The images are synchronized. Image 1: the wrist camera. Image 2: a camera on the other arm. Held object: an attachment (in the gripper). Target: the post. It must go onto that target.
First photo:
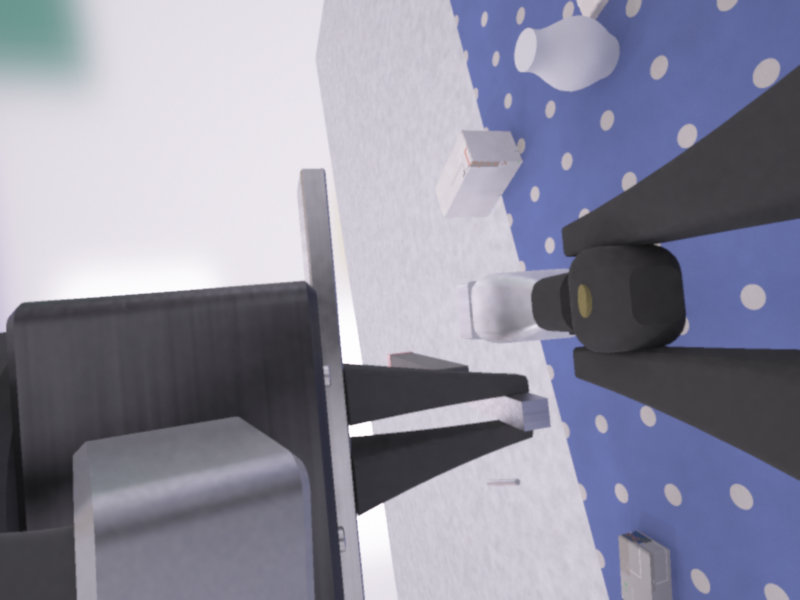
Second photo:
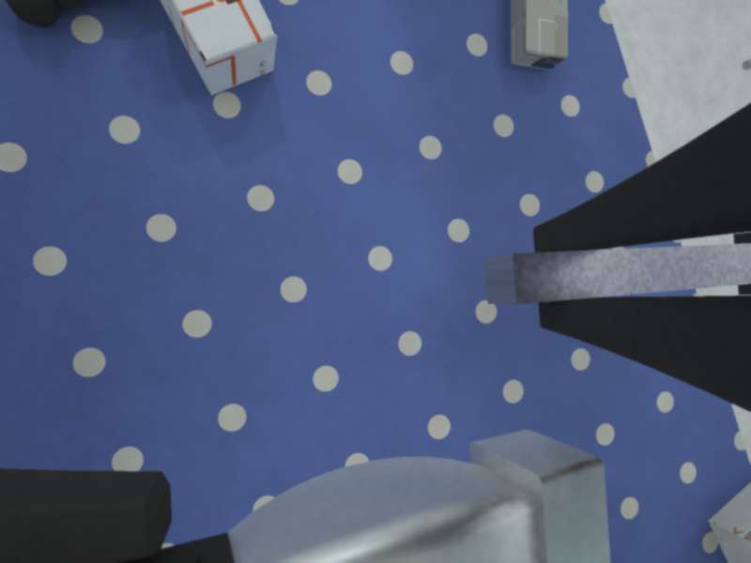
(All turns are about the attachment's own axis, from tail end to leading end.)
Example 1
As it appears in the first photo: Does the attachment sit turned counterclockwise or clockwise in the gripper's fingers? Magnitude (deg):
0°
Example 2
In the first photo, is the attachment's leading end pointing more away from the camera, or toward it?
Away
